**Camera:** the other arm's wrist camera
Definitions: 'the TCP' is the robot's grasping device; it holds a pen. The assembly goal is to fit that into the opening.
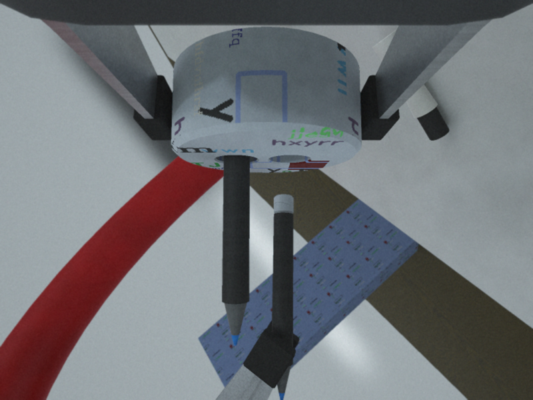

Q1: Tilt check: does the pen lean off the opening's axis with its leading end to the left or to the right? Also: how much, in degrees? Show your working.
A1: Leading end at [283, 196]
50 mm back along its center line: [282, 294]
If it were straight, that would be at [284, 292]
The difference has a component of 1.3 px to the left
At about 1.98 px/mm, that's 1.3 / 1.98 = 0.7 mm
Its tail end leans asin(0.7 / 50) = 1° that way, so its leading end points to the right
=> Right, 1 degree

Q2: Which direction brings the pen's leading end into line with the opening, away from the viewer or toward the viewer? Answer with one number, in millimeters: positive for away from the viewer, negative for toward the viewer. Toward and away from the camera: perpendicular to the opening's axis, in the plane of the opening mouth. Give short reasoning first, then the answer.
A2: Leading end at [283, 196], opening at [289, 160]
Gap along the axis ≈ 9.8 mm
Pushed straight in, it lands at [283, 178]
Its miss has a component of 17.6 px away from the viewer
Scale that way ≈ 0.39 px/mm
Offset = 17.6 / 0.39 = 45.1 mm
=> -45.1

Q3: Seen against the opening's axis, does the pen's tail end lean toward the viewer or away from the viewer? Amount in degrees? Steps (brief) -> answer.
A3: If it were straight, the pen would be seen about 84° from end-on
It's seen about 76° from end-on
Its tail end leans 84 - 76 = 8° toward the viewer, so its leading end points away from the viewer
=> Toward, 8 degrees

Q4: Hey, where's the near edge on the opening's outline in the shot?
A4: [289, 155]

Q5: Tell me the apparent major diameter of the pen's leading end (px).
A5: 16 px

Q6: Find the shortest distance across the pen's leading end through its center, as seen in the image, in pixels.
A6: 4 px

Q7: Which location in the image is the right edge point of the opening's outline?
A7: [310, 159]

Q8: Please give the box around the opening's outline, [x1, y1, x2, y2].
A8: [269, 155, 310, 164]

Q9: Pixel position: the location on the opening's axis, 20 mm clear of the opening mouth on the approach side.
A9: [289, 210]

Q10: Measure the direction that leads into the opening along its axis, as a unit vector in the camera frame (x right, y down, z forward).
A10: [0.00, -1.00, 0.09]
